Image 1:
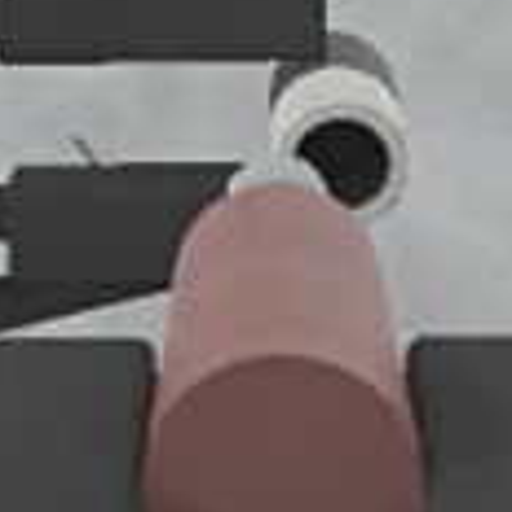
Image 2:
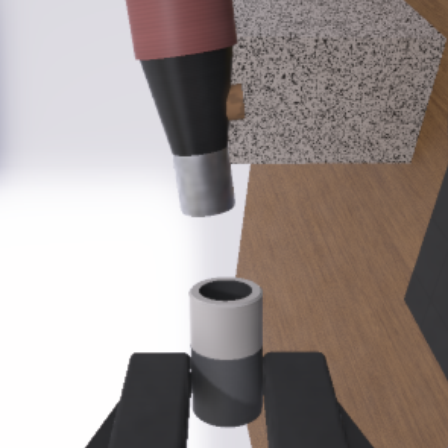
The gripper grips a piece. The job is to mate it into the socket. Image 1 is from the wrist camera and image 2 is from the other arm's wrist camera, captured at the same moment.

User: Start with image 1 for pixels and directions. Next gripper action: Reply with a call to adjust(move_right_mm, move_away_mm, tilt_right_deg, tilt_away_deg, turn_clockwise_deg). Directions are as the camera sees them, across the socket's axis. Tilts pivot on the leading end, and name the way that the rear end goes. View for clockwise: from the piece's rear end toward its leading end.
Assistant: adjust(6.0, 2.9, 0, 6, 0)
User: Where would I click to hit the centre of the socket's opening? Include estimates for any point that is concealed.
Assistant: (341, 164)
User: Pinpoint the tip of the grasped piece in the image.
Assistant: (276, 202)
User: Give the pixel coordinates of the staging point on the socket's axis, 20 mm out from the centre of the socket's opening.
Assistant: (351, 242)
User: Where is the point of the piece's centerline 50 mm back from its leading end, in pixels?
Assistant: (281, 398)
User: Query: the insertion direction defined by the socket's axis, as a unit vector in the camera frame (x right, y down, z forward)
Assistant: [0.08, -0.25, 0.96]
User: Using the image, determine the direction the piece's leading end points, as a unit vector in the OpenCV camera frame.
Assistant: [0.08, -0.14, 0.99]
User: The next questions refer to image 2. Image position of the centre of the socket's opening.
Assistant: (225, 290)
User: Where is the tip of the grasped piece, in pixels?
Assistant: (208, 208)
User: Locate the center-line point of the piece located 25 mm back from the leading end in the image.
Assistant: (185, 47)
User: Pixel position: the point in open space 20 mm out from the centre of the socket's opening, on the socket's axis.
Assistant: (224, 179)
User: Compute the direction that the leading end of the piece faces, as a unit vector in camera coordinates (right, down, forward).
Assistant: [0.15, 0.93, 0.32]
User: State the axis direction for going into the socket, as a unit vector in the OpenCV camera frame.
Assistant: [0.04, 0.94, 0.33]
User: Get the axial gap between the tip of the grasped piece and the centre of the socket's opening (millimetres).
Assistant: 16.8 mm
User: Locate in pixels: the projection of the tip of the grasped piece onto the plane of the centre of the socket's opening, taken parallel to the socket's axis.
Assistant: (210, 304)
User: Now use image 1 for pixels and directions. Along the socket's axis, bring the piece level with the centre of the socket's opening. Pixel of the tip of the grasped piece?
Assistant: (274, 140)
